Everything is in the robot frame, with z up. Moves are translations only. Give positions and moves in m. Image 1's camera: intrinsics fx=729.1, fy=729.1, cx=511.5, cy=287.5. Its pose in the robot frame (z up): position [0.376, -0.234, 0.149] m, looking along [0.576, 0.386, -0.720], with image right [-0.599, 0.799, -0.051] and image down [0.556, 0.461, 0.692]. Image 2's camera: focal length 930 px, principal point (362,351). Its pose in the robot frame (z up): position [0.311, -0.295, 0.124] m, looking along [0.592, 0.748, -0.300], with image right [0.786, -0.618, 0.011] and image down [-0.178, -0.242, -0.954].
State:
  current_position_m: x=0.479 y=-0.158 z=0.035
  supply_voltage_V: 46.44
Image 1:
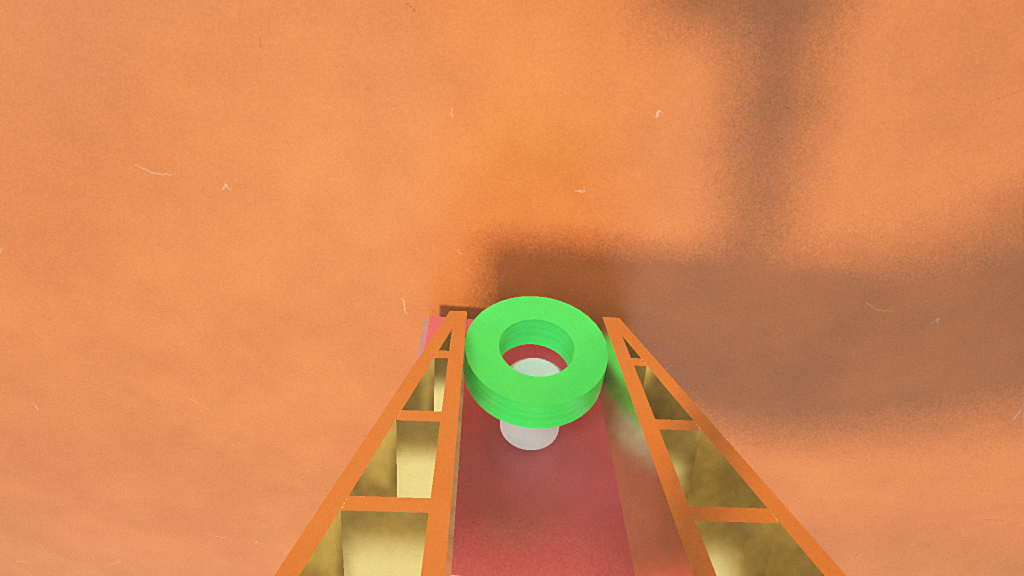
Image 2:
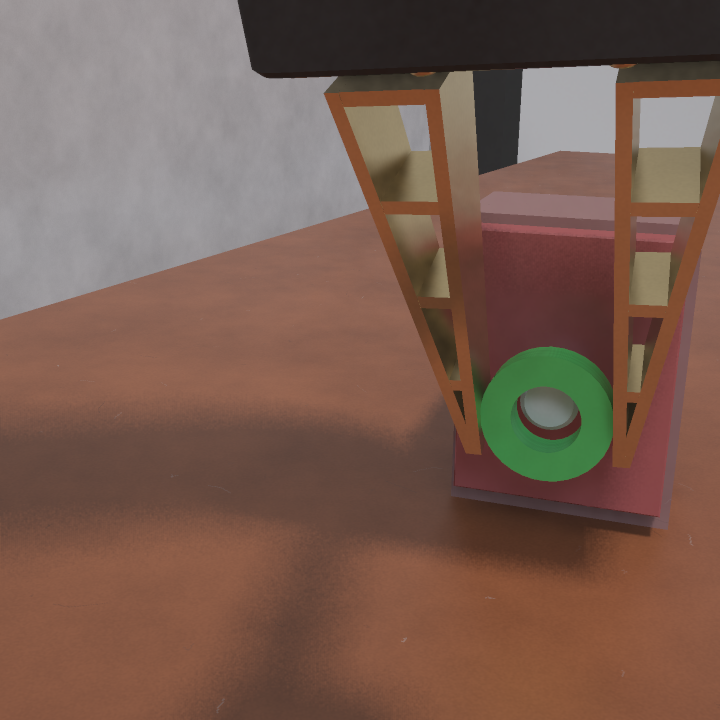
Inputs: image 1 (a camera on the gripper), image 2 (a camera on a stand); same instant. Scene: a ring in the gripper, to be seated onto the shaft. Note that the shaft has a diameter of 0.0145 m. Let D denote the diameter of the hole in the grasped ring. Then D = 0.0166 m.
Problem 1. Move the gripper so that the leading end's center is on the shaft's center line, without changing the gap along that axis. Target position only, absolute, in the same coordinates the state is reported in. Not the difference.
x=0.479 y=-0.157 z=0.035
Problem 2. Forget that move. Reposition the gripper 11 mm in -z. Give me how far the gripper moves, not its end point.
x=0.000 y=0.000 z=-0.011
